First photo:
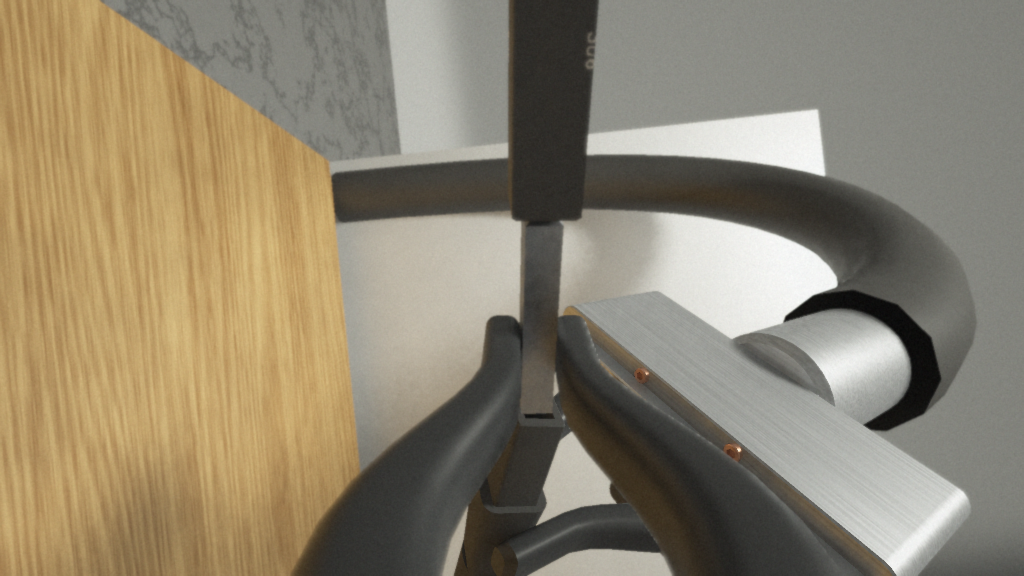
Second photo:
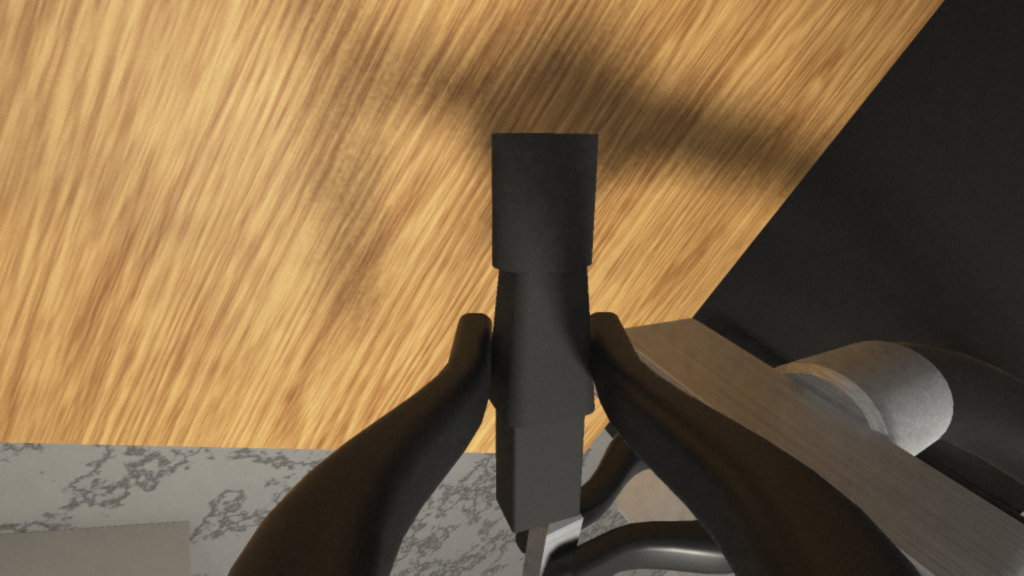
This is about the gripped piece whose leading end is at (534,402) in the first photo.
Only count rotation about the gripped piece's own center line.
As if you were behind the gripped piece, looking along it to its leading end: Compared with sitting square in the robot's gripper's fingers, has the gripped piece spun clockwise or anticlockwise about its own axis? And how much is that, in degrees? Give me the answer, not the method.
Anticlockwise, 21°

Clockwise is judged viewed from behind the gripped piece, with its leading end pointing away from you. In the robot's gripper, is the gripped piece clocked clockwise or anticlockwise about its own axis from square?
Anticlockwise

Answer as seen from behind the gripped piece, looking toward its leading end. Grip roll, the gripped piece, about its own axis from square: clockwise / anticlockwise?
Anticlockwise
